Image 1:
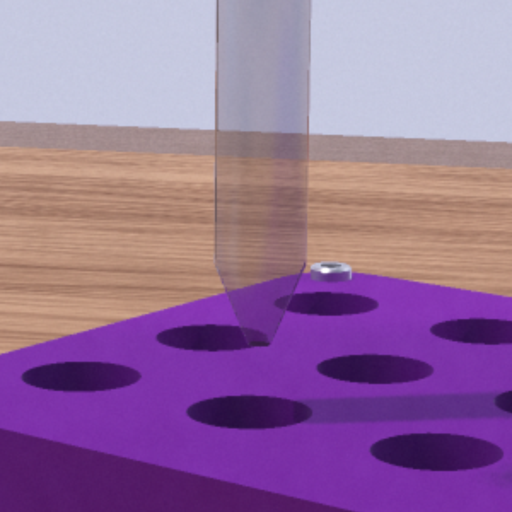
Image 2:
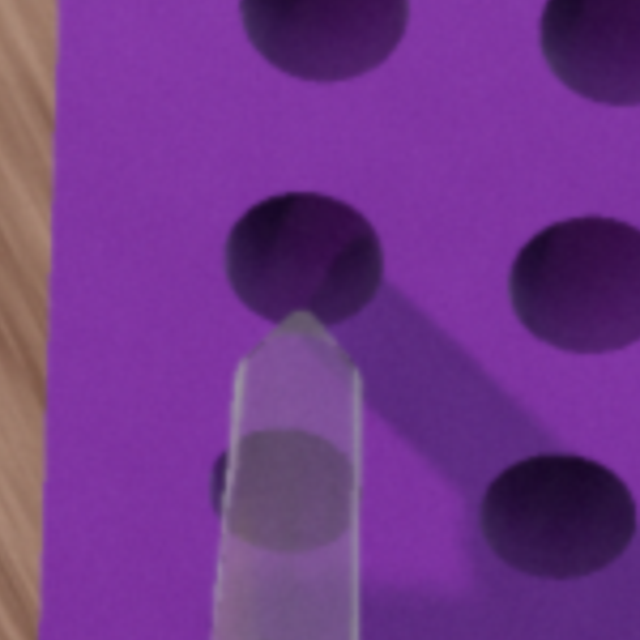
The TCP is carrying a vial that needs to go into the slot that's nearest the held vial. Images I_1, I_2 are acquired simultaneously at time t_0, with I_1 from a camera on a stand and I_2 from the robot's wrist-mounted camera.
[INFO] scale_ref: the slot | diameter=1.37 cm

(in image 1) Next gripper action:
It's lined up and straight, so guide it straight in.
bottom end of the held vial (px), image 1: (259, 344)
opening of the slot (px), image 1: (249, 411)
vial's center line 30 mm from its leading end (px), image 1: (262, 66)
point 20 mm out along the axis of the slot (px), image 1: (251, 231)
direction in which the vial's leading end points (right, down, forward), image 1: [-0.01, 0.98, 0.22]
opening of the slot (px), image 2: (303, 261)
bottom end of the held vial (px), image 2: (301, 323)
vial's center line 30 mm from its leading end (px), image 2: (288, 561)
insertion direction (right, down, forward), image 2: [0.11, -0.40, 0.91]
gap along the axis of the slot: 7.7 mm
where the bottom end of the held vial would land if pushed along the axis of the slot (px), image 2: (304, 272)
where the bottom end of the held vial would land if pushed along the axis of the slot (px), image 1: (258, 413)
